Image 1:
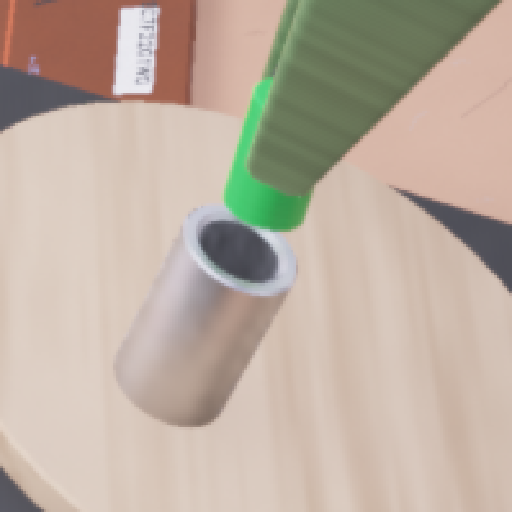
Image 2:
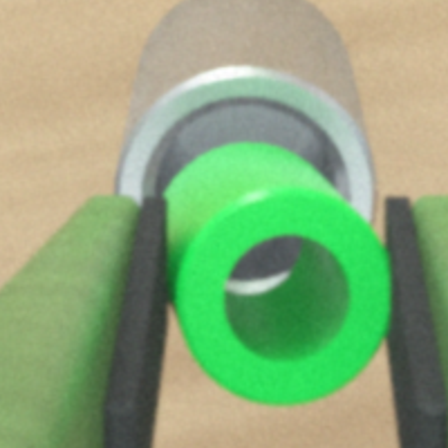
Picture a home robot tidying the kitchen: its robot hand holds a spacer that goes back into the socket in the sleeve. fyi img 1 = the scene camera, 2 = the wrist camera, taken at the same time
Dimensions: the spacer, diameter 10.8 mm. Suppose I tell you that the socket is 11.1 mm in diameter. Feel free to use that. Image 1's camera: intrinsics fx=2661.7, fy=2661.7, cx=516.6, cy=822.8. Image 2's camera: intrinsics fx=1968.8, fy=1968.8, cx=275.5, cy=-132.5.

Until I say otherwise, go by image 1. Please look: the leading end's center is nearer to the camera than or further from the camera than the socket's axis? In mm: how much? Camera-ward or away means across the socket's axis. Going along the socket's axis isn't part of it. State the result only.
Further, 0.1 mm

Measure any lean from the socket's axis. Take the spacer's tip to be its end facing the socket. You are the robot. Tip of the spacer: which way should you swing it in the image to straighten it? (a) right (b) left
b

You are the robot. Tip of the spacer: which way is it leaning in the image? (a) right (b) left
a

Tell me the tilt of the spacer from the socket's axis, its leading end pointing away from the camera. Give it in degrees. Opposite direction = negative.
-5

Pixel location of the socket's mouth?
[242, 247]

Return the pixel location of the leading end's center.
[263, 206]

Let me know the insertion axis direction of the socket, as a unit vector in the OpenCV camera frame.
[-0.45, 0.56, 0.69]

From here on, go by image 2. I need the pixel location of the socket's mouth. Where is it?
[246, 198]

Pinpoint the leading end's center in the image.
[247, 238]

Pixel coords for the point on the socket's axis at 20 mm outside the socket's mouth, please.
[247, 324]

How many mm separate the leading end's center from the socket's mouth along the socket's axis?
7.1 mm

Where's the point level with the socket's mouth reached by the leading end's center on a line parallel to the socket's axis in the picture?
[247, 198]

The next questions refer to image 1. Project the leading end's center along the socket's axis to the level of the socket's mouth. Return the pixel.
[242, 246]

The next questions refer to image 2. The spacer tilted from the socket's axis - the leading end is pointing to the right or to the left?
Left

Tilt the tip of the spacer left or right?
Right
